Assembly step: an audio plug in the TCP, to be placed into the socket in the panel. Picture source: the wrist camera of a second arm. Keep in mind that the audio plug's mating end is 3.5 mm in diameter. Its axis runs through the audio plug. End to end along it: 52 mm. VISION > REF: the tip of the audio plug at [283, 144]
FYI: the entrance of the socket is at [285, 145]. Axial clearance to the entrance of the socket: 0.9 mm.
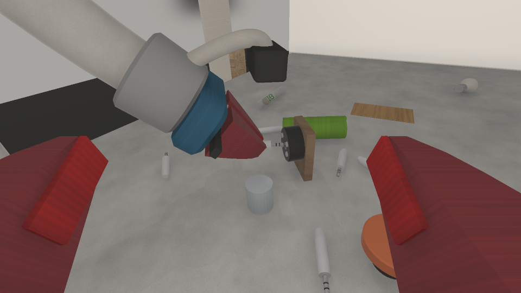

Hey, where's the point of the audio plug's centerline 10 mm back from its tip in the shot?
[274, 144]

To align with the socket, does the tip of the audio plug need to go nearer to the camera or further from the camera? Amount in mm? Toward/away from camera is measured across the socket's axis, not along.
Unclear from this view: somewhere between 8 mm nearer and 13 mm further. A closer look or another angle would help.

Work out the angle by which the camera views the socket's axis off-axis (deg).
77.5°

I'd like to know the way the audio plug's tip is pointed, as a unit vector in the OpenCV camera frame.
[1.00, -0.01, 0.02]

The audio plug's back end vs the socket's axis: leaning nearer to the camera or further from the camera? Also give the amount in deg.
Can't tell exactly from this view: probably between 8.0° nearer and 58.0° further. A closer look or another angle would help.

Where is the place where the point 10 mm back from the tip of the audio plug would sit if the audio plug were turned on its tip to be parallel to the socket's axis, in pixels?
[274, 145]

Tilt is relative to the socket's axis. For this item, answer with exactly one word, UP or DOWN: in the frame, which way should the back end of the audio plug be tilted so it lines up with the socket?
DOWN

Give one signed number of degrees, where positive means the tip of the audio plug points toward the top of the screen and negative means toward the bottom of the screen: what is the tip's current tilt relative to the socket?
-7.3
